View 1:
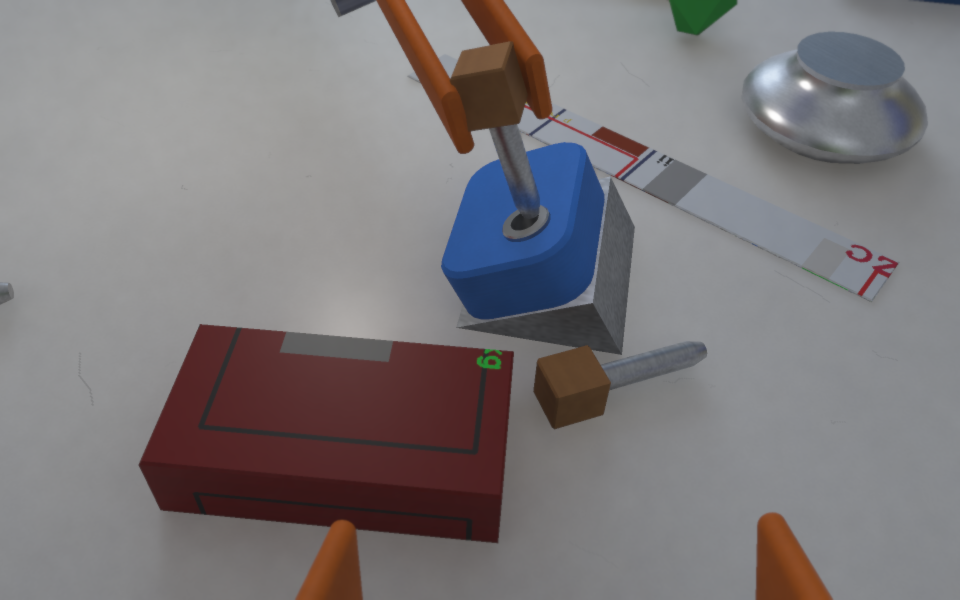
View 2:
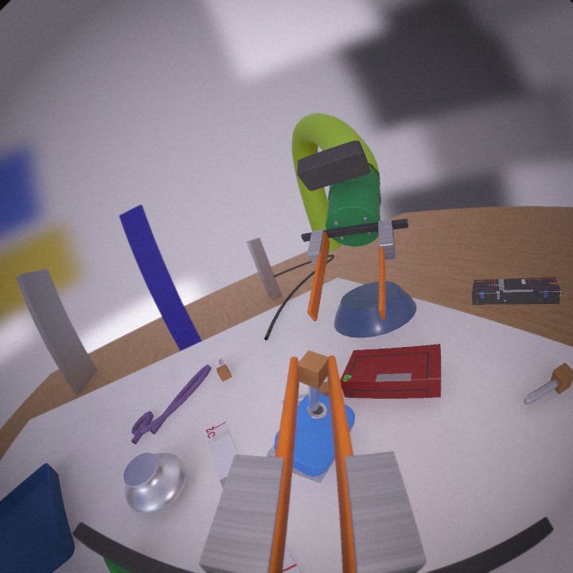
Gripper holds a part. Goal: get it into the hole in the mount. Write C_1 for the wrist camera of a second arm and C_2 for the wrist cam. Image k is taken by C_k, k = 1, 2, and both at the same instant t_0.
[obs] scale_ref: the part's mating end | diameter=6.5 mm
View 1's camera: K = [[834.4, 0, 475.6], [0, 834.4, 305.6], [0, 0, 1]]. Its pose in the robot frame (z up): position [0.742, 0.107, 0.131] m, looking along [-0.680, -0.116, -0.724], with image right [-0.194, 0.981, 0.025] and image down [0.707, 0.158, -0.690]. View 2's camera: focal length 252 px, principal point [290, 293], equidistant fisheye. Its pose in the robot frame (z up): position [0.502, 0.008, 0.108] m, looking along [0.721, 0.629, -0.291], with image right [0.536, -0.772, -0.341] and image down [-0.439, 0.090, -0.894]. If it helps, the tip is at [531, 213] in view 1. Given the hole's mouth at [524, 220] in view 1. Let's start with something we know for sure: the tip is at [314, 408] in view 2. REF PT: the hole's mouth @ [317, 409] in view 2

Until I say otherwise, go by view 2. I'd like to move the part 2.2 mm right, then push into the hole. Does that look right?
Not yet. Tilt the part's rear end 7° right and 2° closer to the camera, pivoting on its tip. Then make that move, and slide it straight in.
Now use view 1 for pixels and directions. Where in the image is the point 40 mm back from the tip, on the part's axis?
[484, 70]
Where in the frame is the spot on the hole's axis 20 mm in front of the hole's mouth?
[491, 156]
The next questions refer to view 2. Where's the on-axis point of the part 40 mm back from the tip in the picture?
[313, 364]
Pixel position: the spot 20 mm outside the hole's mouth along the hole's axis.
[321, 391]
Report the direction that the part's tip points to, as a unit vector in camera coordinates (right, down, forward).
[0.07, 0.87, 0.48]
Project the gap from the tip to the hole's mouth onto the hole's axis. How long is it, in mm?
0.9 mm
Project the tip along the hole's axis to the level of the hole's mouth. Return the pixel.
[313, 409]
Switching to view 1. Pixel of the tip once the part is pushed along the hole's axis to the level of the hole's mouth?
[532, 215]
